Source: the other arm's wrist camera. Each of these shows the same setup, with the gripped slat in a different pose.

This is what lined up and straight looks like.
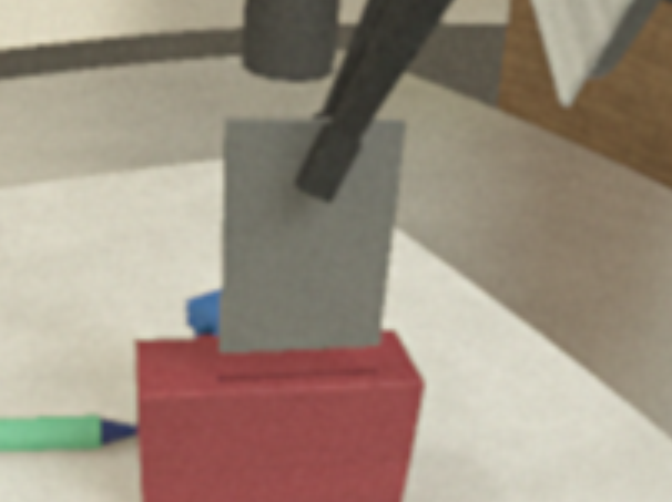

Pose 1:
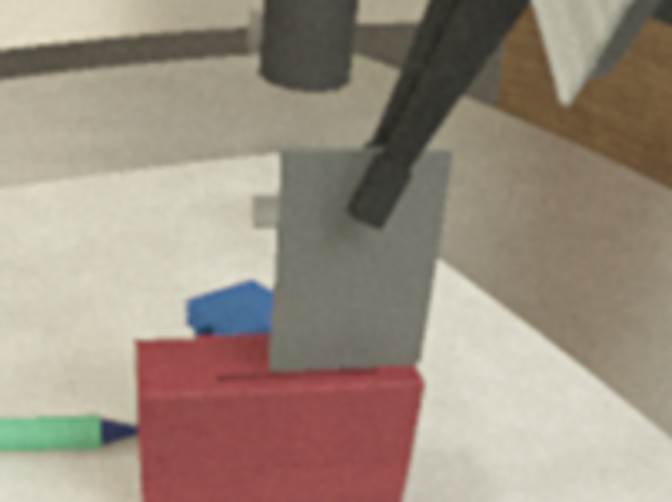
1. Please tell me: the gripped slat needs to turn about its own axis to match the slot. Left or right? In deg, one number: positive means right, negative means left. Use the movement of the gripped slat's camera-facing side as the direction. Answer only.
0

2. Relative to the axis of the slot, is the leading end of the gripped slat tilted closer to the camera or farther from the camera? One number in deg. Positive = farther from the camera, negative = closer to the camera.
0

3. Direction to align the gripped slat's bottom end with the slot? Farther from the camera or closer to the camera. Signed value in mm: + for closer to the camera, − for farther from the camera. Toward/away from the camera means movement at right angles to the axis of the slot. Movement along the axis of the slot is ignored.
+6.6

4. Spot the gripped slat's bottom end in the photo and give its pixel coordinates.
[346, 366]

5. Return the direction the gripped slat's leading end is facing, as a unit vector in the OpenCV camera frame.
[-0.01, 0.85, 0.52]

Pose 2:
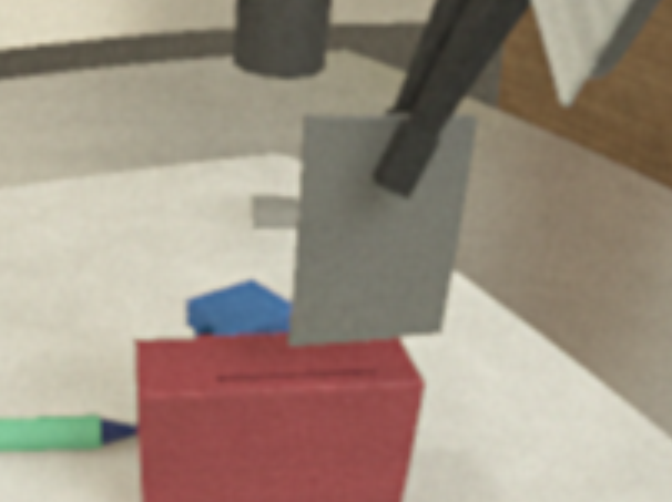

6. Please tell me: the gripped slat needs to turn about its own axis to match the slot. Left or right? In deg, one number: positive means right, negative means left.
-3

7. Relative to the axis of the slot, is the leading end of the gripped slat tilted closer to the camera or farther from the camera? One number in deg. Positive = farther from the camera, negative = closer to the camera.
+2

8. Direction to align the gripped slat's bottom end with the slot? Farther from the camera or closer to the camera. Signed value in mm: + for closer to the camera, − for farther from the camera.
+5.5

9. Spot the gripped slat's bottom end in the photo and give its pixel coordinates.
[366, 338]

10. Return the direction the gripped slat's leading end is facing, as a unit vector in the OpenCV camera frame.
[-0.01, 0.83, 0.56]

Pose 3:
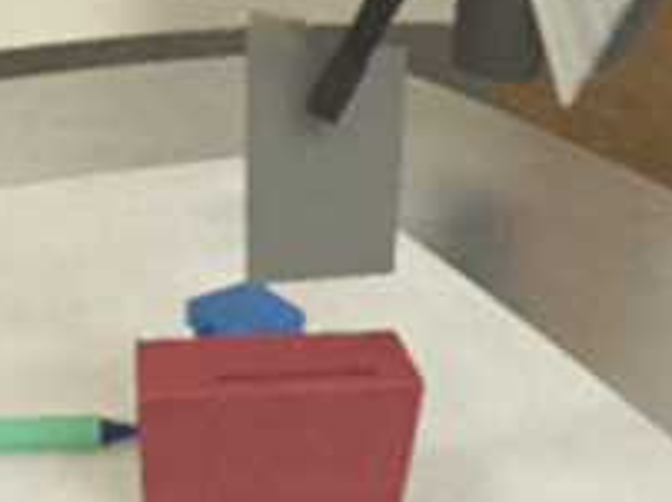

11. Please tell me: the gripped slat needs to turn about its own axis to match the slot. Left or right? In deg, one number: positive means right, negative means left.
-10

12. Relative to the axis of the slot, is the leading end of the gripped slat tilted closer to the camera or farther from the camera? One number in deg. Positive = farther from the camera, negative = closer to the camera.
-9

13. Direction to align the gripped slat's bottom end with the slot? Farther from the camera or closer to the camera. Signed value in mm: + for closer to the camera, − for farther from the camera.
+12.8

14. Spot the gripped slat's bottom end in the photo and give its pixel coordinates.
[321, 279]

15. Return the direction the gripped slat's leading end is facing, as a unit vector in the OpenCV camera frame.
[0.01, 0.92, 0.38]

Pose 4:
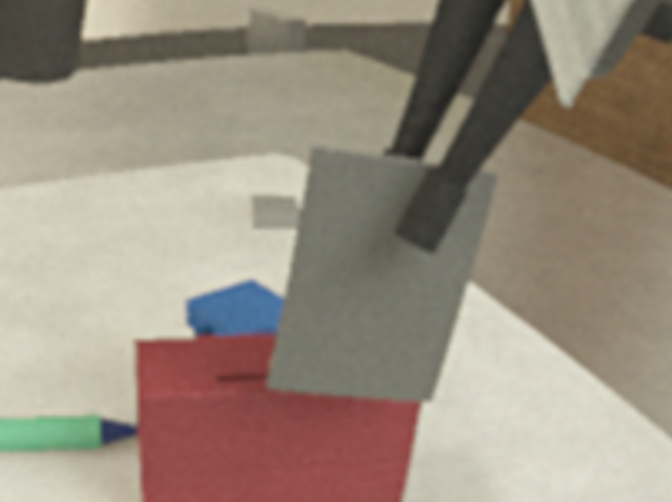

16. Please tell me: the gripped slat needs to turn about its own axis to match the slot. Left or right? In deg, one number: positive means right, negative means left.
+4

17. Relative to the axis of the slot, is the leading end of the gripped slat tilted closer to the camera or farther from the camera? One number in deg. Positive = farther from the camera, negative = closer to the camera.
-2

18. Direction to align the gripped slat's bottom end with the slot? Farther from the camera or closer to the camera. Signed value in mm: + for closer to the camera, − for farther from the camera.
-15.9

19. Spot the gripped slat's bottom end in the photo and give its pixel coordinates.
[351, 394]

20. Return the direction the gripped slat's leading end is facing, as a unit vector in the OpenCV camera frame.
[-0.12, 0.85, 0.51]

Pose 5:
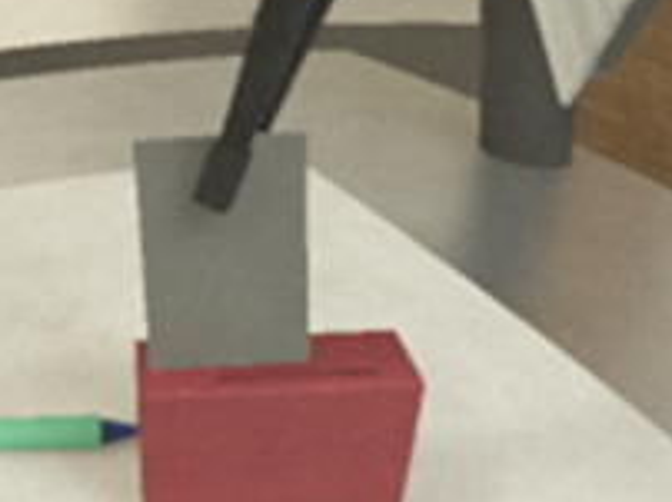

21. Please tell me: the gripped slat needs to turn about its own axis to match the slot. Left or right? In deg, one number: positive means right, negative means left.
+3

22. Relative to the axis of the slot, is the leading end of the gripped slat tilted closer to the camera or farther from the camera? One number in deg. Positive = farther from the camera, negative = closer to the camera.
-9

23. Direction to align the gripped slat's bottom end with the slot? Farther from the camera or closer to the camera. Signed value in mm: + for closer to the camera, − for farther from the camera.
+0.9

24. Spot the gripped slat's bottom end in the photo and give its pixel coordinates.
[229, 365]

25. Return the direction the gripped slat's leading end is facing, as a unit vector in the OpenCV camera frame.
[0.05, 0.92, 0.39]

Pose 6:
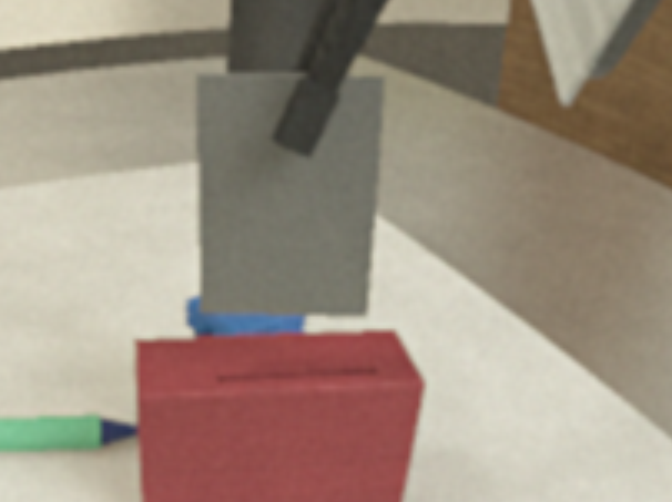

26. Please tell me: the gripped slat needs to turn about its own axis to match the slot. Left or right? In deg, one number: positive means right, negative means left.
+10

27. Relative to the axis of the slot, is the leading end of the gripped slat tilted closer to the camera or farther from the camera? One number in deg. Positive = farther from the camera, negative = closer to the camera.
-1

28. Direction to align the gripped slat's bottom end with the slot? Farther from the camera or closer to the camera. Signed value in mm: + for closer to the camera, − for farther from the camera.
-1.3

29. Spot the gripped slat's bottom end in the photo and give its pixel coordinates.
[284, 314]

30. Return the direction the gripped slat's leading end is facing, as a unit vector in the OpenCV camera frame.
[0.02, 0.86, 0.50]

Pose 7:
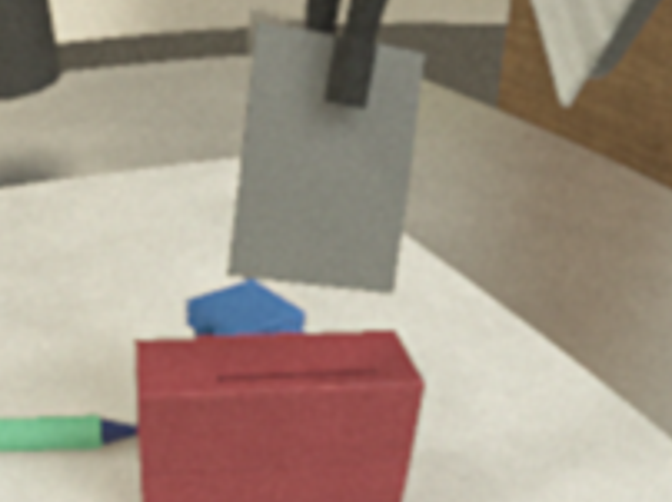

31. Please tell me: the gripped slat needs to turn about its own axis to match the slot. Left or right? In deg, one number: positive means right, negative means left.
-2

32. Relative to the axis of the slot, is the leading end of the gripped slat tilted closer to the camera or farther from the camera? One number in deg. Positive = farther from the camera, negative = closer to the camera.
-22

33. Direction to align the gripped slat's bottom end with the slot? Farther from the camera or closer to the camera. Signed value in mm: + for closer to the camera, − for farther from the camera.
-5.3

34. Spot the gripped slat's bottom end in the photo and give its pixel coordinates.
[312, 285]

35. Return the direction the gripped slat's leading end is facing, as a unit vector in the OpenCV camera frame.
[-0.12, 0.98, 0.18]
